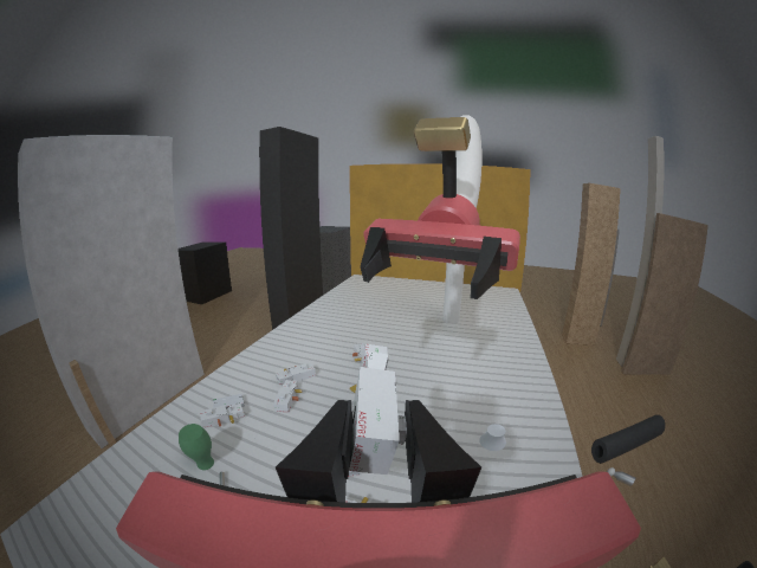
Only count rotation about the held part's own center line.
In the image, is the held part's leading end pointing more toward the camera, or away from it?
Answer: away
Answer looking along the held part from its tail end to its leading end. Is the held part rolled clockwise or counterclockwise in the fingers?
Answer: clockwise
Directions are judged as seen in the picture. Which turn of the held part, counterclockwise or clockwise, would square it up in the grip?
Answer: counterclockwise
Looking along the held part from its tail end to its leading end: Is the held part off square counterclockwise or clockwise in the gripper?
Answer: clockwise
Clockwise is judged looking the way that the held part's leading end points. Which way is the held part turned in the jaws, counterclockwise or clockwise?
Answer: clockwise
